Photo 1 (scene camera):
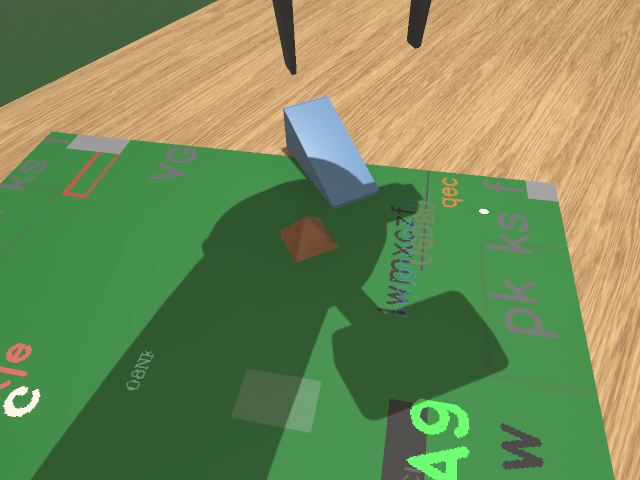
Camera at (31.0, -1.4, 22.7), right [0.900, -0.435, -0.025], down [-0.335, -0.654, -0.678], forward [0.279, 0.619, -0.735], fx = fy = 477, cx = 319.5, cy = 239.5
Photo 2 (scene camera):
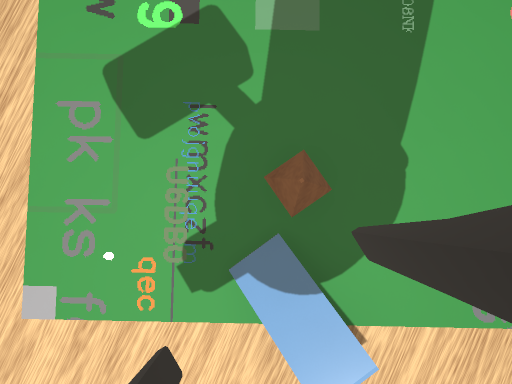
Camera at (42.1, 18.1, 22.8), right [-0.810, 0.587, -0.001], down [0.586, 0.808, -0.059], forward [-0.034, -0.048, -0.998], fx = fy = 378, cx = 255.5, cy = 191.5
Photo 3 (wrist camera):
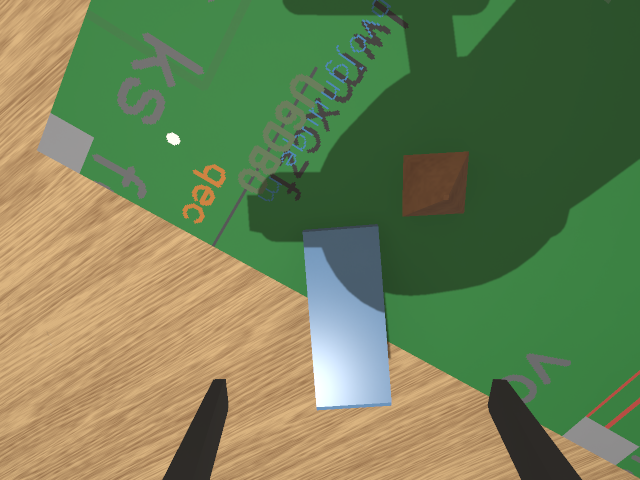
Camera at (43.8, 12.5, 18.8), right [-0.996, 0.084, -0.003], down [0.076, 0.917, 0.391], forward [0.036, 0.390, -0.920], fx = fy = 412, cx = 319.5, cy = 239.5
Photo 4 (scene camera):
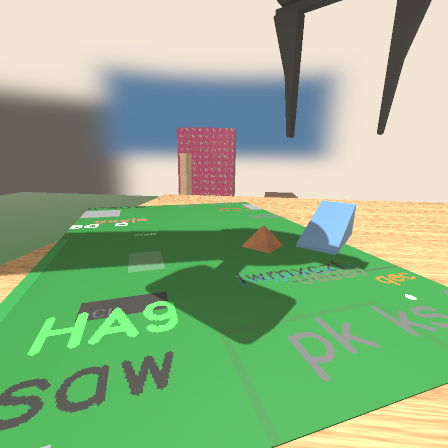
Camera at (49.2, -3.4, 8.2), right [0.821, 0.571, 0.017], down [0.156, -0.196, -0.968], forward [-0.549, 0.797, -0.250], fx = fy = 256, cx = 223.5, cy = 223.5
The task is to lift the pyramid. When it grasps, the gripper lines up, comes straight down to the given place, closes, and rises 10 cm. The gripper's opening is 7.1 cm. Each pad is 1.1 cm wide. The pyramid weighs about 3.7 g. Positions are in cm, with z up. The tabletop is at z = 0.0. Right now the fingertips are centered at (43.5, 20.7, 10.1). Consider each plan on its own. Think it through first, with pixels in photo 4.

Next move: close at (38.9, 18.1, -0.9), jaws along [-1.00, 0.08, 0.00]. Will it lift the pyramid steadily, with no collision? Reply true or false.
Open fingertips: (233, 246) and (296, 263)
Their height above the table: -0.9 cm
Way in: a finger hits the table at (295, 256).
Answer: false

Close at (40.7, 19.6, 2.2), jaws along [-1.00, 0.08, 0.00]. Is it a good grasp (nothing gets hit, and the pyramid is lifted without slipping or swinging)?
Open fingertips: (255, 218) and (324, 230)
Their height above the table: 2.2 cm
Way in: clear.
Between the pads: nothing. They close 1.5 cm short of it.
Answer: No
